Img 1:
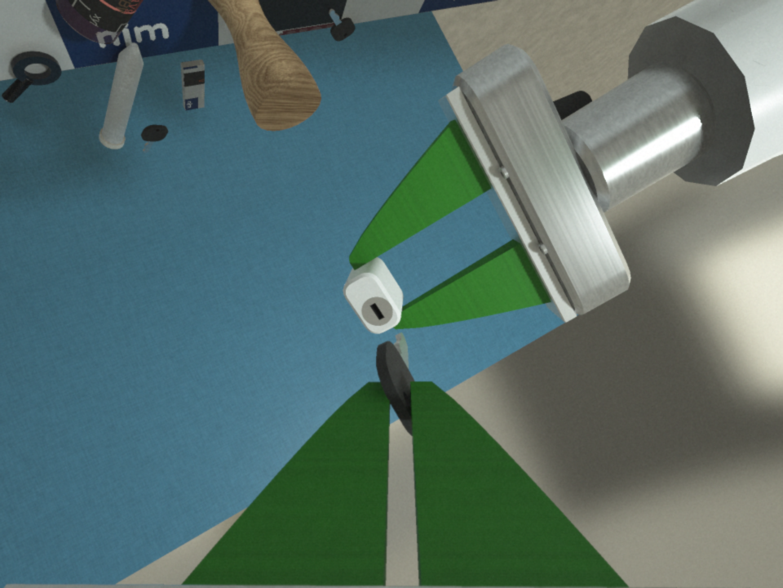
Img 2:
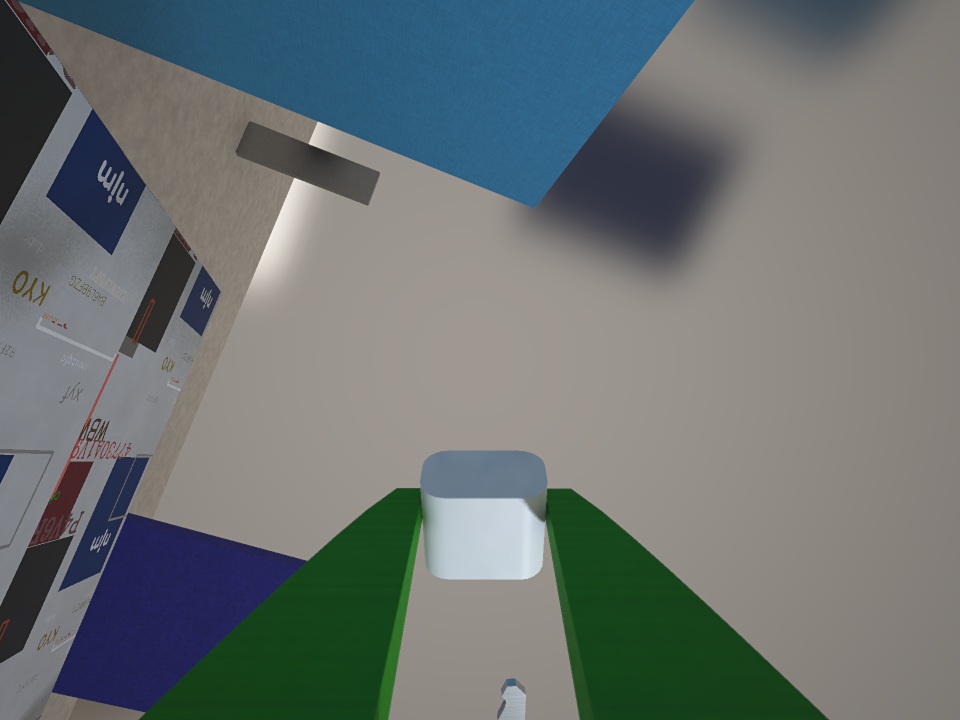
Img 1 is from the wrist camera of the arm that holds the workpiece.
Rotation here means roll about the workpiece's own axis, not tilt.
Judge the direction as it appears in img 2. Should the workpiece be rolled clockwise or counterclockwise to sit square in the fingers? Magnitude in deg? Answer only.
26° counterclockwise

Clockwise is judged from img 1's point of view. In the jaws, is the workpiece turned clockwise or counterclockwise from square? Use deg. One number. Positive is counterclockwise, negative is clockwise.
26

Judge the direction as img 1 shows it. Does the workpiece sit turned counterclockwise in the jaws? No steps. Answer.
yes

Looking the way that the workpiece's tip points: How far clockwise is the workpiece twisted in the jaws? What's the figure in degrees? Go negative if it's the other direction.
-26
